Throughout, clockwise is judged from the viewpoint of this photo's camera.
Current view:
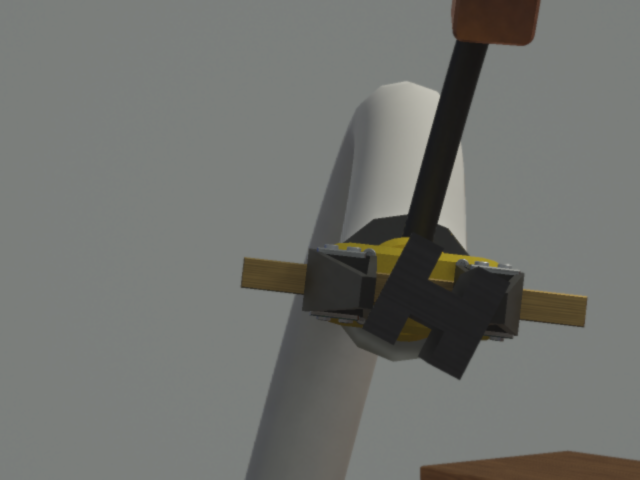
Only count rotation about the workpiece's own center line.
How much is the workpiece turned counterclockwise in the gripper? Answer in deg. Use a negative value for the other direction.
-21
